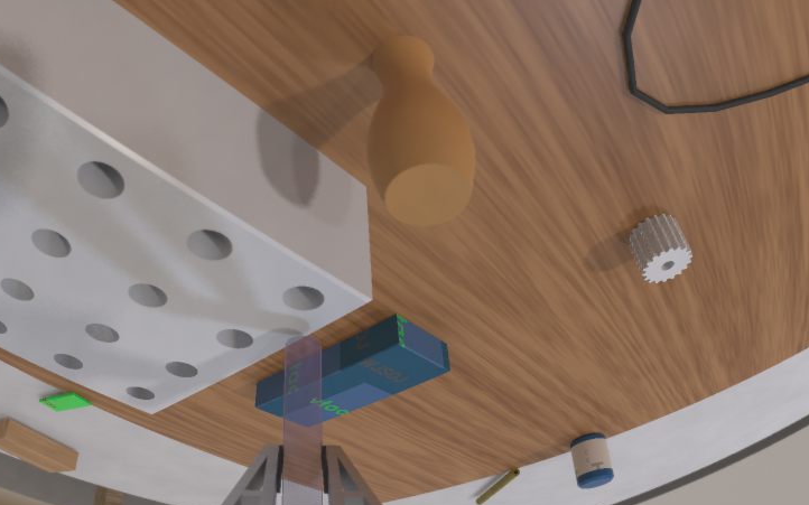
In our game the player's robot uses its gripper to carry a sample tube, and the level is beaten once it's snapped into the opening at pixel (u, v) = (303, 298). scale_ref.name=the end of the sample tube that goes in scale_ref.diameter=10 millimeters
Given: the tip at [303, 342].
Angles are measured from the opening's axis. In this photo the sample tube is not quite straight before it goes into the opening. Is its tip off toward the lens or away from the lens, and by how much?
Toward the lens, 6°

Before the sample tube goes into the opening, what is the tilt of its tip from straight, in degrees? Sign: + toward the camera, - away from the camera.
+6°

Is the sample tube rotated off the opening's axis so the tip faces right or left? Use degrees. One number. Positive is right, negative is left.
-1

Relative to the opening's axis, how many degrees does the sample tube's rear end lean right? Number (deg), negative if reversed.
1

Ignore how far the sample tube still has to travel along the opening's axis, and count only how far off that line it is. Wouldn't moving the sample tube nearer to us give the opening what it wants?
Yes
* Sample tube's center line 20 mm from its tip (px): [302, 410]
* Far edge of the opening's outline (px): [302, 310]
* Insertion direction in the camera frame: [0.00, -0.72, 0.69]
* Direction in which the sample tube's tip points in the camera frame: [-0.01, -0.79, 0.61]
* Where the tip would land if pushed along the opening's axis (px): [303, 328]
